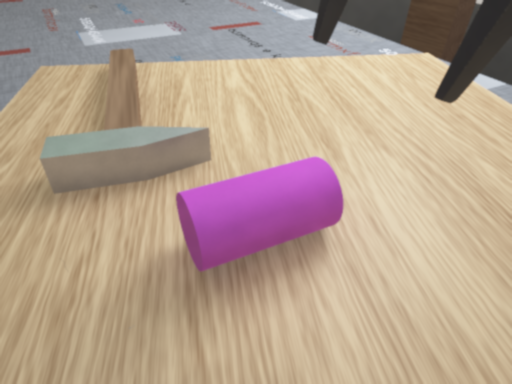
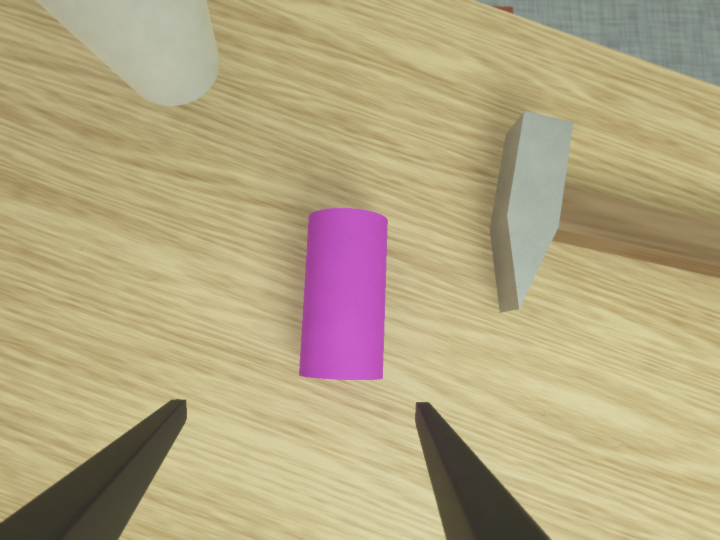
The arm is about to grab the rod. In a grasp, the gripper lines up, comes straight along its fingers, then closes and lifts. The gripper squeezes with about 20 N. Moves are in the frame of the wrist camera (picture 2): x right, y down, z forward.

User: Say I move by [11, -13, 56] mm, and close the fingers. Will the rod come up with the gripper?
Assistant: No.

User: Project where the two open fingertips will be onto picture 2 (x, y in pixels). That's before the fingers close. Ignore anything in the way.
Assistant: [266, 335] and [426, 338]

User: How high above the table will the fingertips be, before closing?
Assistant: 36 mm

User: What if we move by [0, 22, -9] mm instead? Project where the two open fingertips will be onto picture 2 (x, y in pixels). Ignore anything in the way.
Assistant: [174, 499] and [419, 500]

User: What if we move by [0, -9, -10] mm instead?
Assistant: [172, 387] and [419, 390]

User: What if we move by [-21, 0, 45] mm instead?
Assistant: [178, 373] and [349, 375]

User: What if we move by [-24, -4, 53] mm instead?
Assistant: [178, 359] and [342, 362]
